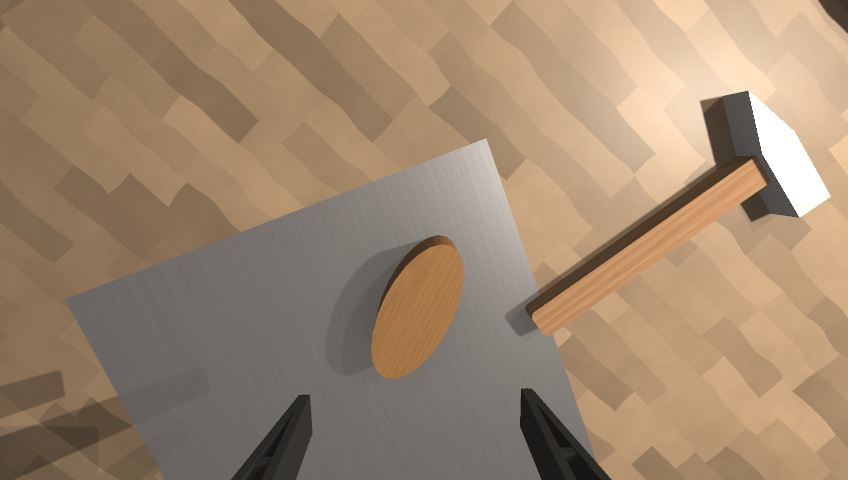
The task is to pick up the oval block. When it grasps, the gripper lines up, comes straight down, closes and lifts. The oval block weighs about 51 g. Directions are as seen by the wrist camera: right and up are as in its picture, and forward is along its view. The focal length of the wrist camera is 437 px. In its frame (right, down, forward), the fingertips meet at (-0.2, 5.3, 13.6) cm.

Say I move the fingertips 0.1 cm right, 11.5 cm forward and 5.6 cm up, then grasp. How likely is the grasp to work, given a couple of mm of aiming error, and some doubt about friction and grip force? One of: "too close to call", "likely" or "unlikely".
unlikely

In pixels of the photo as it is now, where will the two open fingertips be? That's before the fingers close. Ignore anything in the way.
(364, 235) and (477, 233)

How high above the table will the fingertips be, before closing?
2.1 cm
